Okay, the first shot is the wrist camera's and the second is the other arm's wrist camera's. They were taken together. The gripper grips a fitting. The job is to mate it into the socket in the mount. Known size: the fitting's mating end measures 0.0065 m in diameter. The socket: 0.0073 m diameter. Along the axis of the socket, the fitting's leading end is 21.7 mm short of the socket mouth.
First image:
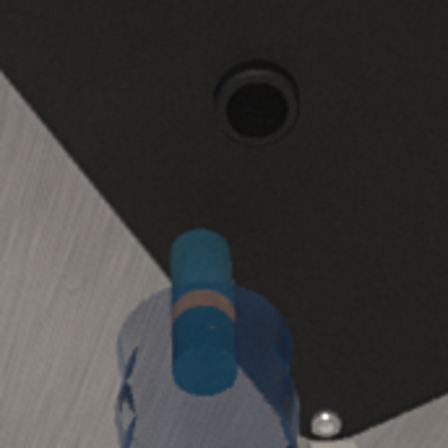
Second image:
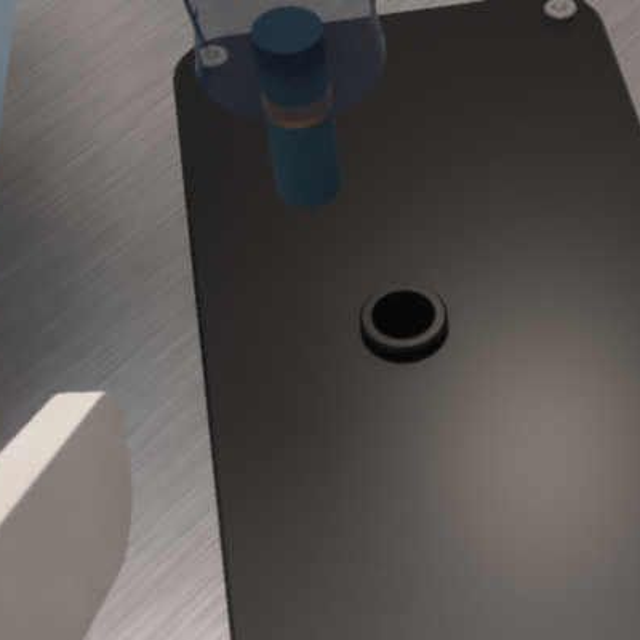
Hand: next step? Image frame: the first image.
Shift the fitting 7.3 mm right and 3.8 mm to the near side. Then guide it straight in.
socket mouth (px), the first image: [257, 110]
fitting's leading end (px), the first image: [200, 253]
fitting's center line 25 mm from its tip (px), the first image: [206, 410]
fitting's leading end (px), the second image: [309, 186]
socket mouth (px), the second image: [403, 314]
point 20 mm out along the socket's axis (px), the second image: [392, 186]
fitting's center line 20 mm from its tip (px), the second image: [286, 23]
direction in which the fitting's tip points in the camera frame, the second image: [0.02, 0.58, 0.81]
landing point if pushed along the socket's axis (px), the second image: [330, 325]
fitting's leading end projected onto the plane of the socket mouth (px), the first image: [196, 144]
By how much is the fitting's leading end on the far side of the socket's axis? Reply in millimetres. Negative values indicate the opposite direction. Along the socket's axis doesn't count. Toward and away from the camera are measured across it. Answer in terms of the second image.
-0.4
